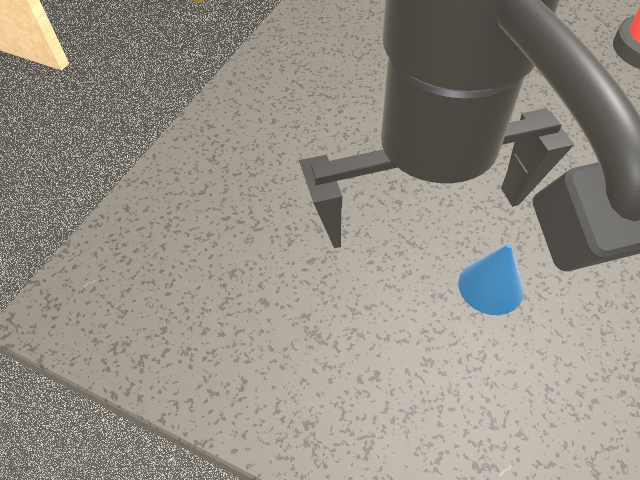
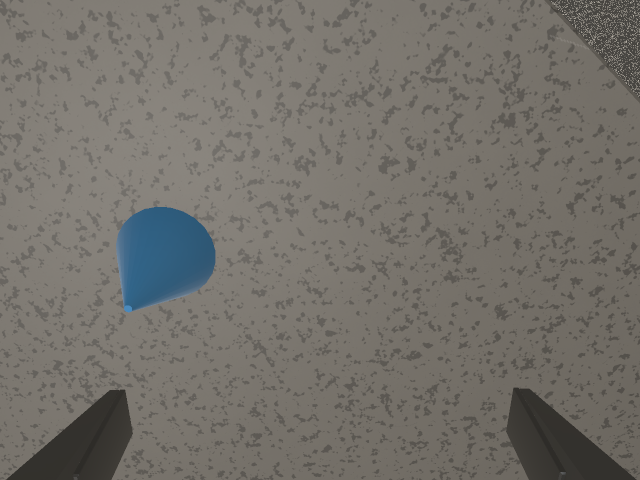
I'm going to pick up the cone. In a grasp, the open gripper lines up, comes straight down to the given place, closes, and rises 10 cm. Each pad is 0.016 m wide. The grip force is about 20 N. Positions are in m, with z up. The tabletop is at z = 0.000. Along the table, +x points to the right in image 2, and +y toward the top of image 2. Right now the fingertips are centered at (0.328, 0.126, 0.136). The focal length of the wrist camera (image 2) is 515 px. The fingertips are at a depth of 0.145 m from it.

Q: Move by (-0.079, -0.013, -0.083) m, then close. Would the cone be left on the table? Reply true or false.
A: false

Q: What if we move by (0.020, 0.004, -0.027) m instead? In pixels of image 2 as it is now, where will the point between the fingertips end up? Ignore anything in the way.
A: (380, 344)

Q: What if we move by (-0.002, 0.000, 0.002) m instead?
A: (312, 415)

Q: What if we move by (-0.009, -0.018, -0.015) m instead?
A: (291, 423)
